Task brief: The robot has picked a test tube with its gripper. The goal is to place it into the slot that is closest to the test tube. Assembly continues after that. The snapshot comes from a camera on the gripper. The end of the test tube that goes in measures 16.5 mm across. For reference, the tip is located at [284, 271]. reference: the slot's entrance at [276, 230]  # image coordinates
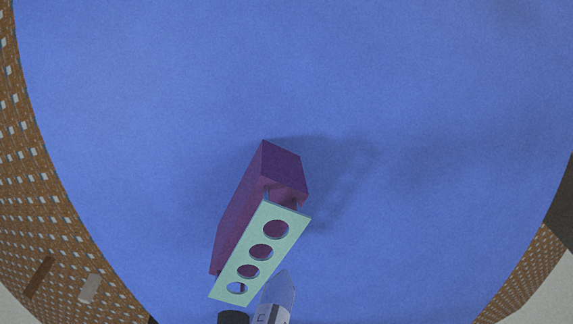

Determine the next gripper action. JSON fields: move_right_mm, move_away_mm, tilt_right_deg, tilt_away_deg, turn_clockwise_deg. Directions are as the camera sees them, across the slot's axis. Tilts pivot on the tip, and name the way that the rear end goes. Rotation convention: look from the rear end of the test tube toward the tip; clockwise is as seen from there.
{"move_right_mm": -2.5, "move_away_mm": -2.7, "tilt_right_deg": 15, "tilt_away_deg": 6, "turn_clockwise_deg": 0}
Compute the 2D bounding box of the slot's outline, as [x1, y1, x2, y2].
[262, 219, 289, 239]
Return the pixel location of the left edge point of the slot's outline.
[262, 231]
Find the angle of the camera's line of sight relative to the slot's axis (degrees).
40 deg
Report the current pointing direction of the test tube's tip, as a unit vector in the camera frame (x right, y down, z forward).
[0.18, -0.31, 0.93]
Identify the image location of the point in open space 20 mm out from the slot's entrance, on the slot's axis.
[278, 250]
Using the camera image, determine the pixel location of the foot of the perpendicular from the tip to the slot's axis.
[280, 268]
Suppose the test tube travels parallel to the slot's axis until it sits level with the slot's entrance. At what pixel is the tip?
[280, 232]
